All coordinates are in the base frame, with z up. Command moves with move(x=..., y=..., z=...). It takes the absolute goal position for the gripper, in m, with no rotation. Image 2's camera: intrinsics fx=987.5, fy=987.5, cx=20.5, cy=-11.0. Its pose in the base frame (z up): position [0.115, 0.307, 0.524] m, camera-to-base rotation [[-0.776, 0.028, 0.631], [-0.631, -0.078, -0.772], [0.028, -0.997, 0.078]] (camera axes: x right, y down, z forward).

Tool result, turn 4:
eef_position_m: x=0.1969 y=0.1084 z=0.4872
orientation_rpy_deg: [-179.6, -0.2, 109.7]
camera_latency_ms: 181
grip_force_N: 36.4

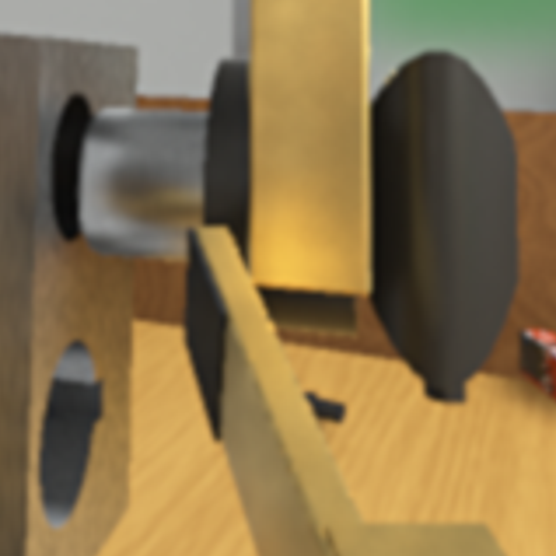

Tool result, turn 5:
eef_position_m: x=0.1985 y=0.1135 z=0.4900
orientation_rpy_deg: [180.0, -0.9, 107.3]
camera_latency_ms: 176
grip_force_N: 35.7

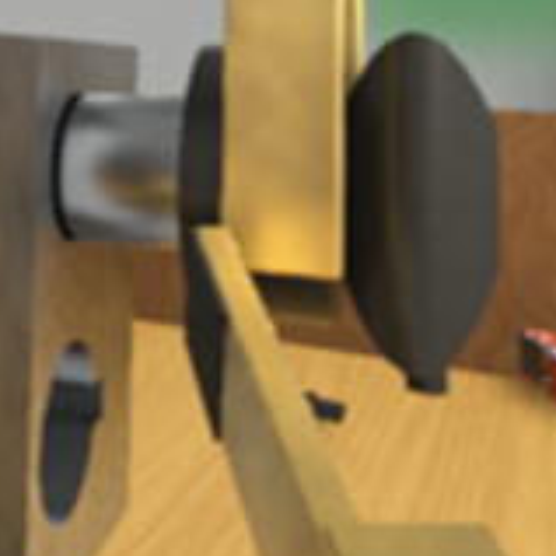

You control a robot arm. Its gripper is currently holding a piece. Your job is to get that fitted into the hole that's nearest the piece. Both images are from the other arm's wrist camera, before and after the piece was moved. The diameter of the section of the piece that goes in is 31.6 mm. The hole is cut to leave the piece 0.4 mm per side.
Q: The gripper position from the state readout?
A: x=0.1985 y=0.1135 z=0.4900
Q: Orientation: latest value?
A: [180.0, -0.9, 107.3]
